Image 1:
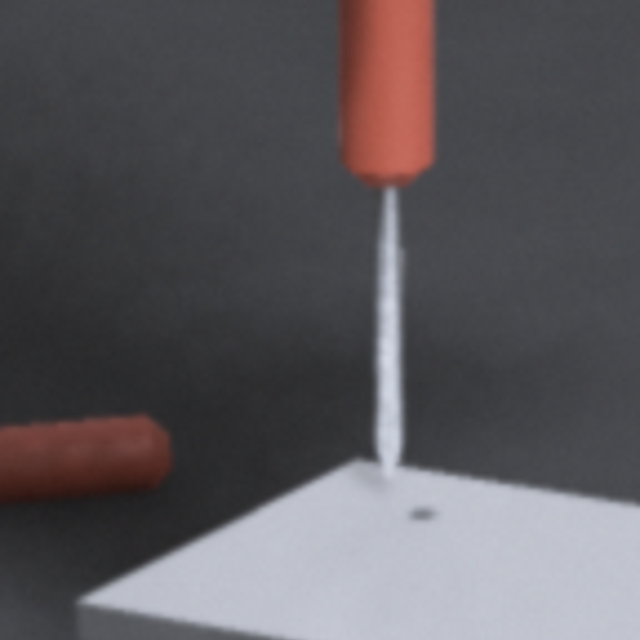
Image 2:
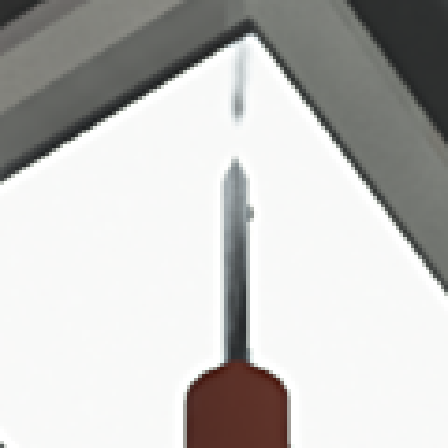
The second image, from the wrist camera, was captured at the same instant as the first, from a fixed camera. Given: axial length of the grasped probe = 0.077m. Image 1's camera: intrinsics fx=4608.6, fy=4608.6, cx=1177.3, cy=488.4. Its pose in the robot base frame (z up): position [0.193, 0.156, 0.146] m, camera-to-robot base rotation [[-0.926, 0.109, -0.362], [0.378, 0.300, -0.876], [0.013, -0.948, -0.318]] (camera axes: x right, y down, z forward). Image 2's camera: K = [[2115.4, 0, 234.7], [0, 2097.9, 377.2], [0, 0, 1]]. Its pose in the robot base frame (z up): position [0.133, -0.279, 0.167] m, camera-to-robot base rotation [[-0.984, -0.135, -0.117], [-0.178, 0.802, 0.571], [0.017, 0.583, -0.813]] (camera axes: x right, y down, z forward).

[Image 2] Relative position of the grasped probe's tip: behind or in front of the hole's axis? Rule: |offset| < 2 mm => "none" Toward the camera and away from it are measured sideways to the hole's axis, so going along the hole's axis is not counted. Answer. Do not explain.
in front
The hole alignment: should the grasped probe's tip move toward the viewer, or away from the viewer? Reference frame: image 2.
away
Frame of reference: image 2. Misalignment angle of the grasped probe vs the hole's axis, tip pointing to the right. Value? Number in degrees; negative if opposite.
1.0
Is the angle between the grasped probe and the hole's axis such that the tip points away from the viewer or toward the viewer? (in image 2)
toward
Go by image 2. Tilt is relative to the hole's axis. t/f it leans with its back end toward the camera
false
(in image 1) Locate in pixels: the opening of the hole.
[422, 514]
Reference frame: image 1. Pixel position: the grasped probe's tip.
[389, 478]
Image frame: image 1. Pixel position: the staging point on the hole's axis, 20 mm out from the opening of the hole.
[412, 277]
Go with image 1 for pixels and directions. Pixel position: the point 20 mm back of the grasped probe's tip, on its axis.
[387, 252]
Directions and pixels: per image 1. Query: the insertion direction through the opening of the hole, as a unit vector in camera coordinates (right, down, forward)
[-0.01, 0.95, 0.32]
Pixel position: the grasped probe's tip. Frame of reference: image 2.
[235, 155]
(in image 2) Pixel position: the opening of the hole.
[238, 213]
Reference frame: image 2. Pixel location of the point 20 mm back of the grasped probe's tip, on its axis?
[236, 323]
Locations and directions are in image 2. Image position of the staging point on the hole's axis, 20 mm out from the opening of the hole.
[243, 358]
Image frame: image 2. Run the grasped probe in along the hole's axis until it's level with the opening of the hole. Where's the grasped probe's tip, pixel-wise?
[235, 146]
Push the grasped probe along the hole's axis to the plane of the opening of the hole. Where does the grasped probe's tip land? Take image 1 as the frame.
[389, 494]
